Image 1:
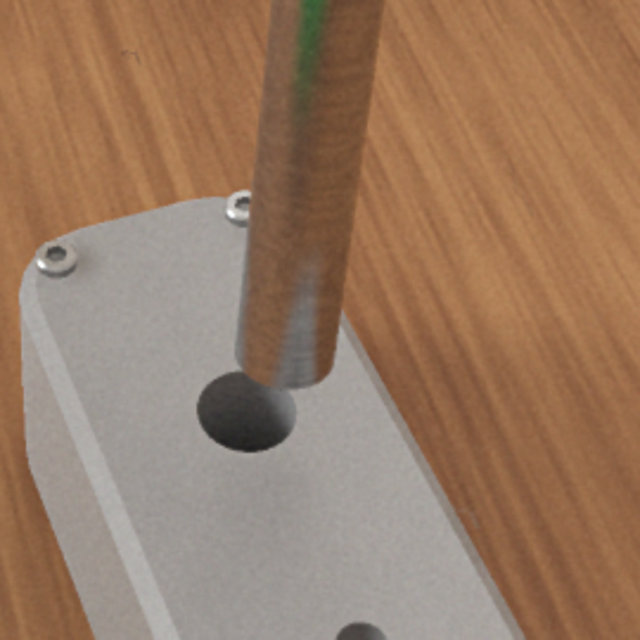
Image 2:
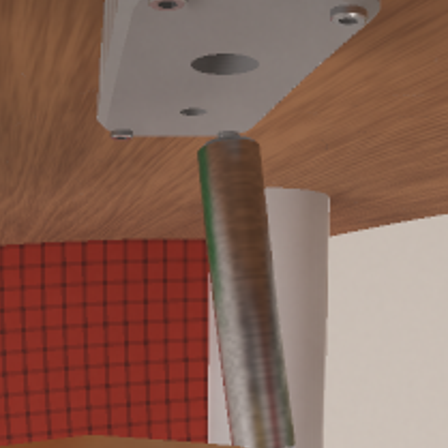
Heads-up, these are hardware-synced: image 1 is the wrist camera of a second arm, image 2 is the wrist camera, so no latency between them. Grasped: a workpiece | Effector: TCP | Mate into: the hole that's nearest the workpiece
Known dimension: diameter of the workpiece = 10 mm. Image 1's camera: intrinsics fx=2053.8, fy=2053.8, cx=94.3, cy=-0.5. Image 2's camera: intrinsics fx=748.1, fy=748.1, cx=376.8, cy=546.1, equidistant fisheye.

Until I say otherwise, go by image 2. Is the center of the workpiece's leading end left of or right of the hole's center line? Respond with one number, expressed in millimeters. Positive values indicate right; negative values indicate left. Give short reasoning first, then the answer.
Leading end at x=227, y=144, hole at x=224, y=64
Gap along the axis ≈ 12.4 mm
Pushed straight in, it lands at x=230, y=72
Its miss has a component of 5.6 px right
Scale that way ≈ 6.37 px/mm
Offset = 5.6 / 6.37 = 0.9 mm
So: 0.9
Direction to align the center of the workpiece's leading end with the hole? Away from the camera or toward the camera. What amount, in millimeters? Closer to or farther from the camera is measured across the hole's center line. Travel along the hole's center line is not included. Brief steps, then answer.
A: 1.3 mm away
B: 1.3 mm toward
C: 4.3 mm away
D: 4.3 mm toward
Image 2: leading end at x=227, y=144, hole at x=224, y=64
Image 1: leading end at x=283, y=361, hole at x=246, y=410
Let g be the gap along the axis, d the offset away from image 2's camera, and s the offset to the right in image 2
s ≈ 0.9 mm
In image 2 it looks 13.1 mm out along the axis: 0.94 g + 0.33 d = 13.1
In image 1 it looks 5.1 mm out along the axis: 0.6 g - 0.64 d + 0.48 s = 5.1
Solving: g = 12.4 mm, d = 4.3 mm
So: D
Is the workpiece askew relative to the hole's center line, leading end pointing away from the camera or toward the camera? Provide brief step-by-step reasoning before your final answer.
If it were straight, the workpiece would be seen about 77° from end-on
It's seen about 71° from end-on
Its rear end leans 77 - 71 = 6° toward the camera, so its leading end points away from the camera
So: away
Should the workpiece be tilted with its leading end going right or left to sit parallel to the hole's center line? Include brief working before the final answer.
Leading end at x=227, y=144
30 mm back along its center line: x=248, y=325
If it were straight, that would be at x=226, y=327
The difference has a component of 21.6 px right
At about 6.35 px/mm, that's 21.6 / 6.35 = 3.4 mm
Its rear end leans asin(3.4 / 30) = 7° that way, so its leading end points left
So: right
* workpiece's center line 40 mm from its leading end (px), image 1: x=323, y=31
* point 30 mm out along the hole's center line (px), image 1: x=261, y=219
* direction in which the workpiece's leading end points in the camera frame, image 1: [-0.04, 0.83, 0.55]
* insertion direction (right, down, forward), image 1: [0.00, 0.74, 0.67]
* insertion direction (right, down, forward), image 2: [0.01, -0.95, -0.30]
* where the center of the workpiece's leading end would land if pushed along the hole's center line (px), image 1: x=276, y=436
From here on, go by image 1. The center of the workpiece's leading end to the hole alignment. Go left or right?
left
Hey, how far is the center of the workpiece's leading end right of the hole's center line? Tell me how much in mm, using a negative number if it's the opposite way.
3.3
